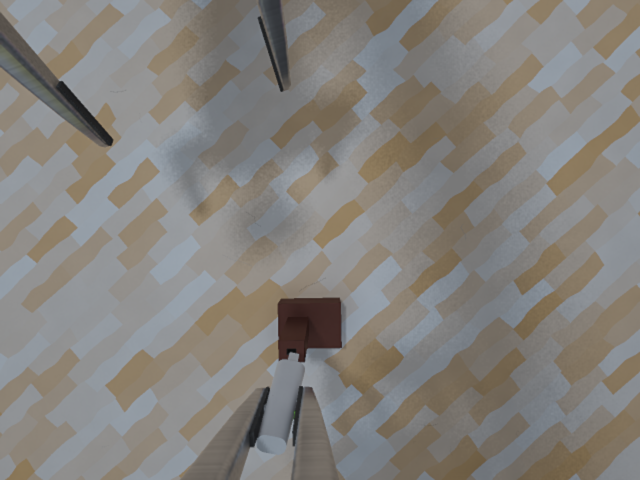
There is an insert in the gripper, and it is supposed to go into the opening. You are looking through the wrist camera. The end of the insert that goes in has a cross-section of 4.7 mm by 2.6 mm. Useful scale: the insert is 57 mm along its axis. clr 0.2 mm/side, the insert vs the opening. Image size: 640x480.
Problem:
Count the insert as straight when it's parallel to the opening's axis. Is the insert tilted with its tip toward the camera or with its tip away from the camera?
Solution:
It's tilted 6.5° with its tip toward the camera.

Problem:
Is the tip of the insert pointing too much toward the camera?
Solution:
Yes

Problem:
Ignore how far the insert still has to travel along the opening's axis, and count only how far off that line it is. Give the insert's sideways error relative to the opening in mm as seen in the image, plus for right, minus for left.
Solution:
+1.8 mm

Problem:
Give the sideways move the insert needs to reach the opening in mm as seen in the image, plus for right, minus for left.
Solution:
-1.8 mm

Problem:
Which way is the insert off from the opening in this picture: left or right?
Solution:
right

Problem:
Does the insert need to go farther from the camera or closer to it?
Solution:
Farther from the camera, by 3.4 mm.

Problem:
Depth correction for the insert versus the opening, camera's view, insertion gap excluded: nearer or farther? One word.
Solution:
farther
